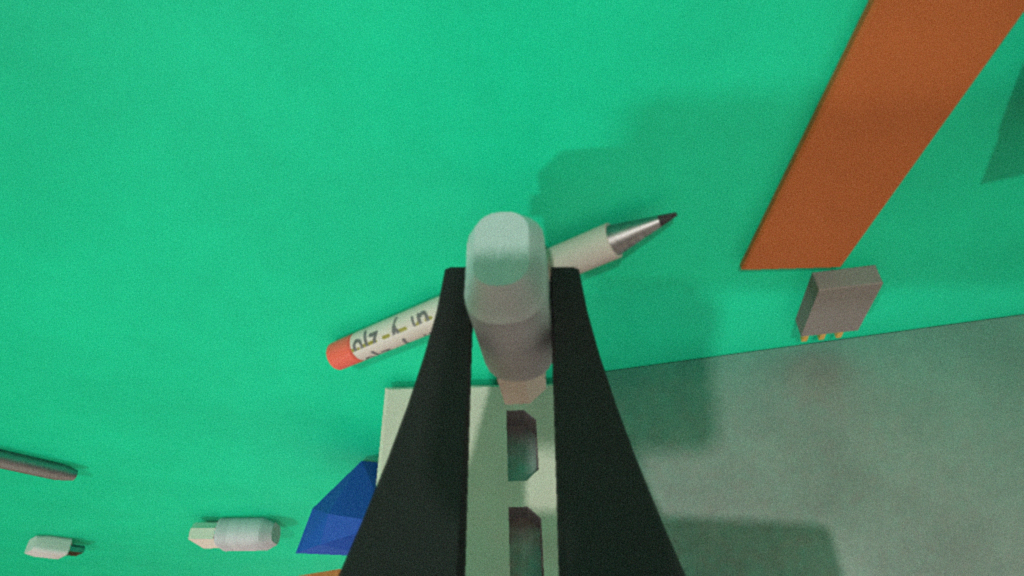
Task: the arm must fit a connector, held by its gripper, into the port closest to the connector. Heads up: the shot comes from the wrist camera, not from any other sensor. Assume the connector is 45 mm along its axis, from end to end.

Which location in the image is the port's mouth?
x=522, y=444
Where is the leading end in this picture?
x=525, y=358
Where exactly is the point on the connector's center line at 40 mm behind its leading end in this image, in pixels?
x=504, y=262
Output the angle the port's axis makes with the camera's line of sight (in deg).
20 degrees
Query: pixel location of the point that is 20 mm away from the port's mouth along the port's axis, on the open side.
x=523, y=421
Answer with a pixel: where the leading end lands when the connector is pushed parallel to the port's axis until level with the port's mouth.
x=522, y=448
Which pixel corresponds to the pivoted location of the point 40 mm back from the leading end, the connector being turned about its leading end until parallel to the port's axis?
x=528, y=262
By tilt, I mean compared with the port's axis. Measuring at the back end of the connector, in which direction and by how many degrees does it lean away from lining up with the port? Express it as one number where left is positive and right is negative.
+7°
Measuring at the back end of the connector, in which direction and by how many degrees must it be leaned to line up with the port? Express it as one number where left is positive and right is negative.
-7°
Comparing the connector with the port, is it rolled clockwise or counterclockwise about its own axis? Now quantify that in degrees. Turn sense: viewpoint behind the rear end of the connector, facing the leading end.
clockwise, 1 degree
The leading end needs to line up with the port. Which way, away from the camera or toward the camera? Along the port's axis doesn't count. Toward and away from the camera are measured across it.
away
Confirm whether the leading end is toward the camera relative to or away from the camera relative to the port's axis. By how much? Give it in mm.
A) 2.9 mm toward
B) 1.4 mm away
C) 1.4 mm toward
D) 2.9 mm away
C
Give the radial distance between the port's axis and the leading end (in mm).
1.4 mm
